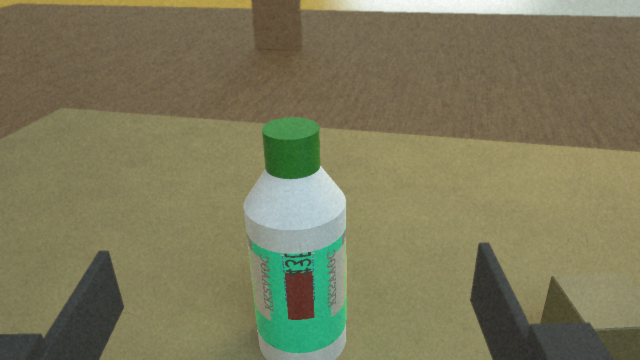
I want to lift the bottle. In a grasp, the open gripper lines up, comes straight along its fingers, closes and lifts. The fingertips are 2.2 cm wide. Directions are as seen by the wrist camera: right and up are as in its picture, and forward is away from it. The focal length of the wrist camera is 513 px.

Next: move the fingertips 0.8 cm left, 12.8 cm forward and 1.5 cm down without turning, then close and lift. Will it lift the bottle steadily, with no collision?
Yes

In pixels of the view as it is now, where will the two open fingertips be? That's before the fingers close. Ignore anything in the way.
[194, 260] and [389, 256]

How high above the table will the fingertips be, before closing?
6.3 cm

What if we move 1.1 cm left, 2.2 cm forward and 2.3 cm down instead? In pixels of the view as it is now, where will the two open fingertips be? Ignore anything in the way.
[110, 331] and [421, 325]

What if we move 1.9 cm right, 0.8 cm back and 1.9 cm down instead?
[171, 347] and [546, 340]

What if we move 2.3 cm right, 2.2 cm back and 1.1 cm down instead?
[171, 337] and [587, 329]

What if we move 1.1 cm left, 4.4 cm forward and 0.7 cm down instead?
[134, 273] and [411, 268]
